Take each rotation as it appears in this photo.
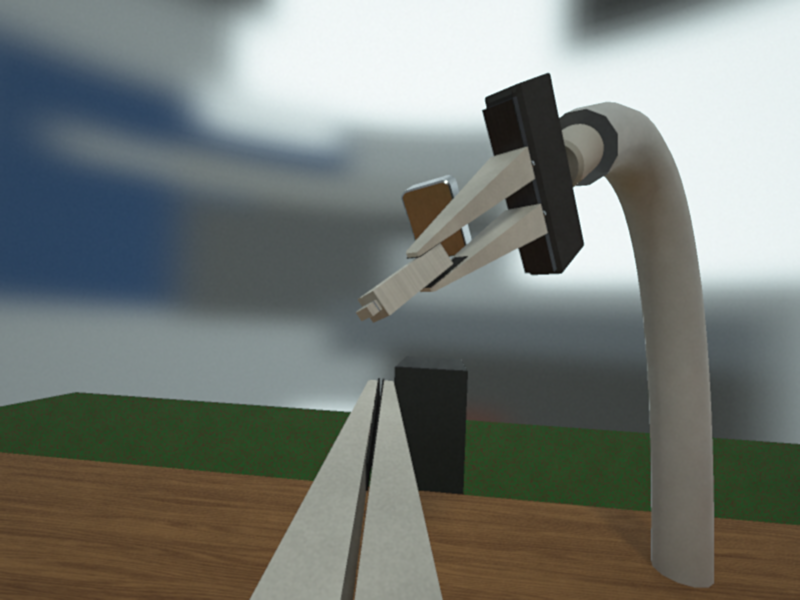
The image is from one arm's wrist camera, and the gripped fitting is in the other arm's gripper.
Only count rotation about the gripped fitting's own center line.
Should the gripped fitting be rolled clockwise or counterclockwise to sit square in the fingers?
Clockwise
